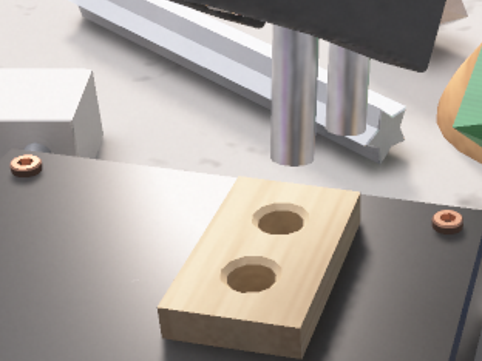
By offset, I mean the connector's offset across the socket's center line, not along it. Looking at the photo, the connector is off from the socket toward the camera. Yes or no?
Yes

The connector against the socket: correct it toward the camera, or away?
away

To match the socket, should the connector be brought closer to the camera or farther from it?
Farther

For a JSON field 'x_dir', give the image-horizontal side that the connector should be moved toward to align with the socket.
left

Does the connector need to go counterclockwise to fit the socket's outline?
Yes

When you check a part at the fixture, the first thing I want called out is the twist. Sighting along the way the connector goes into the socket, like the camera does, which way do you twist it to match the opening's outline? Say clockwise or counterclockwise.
counterclockwise

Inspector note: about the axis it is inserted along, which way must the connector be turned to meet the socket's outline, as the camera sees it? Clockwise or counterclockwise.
counterclockwise

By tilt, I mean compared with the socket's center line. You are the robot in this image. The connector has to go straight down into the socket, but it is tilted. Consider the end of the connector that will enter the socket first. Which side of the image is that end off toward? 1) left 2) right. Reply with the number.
1

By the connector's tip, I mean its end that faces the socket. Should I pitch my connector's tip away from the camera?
Yes.

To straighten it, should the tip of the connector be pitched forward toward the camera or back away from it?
The tip should be pitched back away from the camera.

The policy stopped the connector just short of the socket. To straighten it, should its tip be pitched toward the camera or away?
Its tip should be pitched away from the camera.
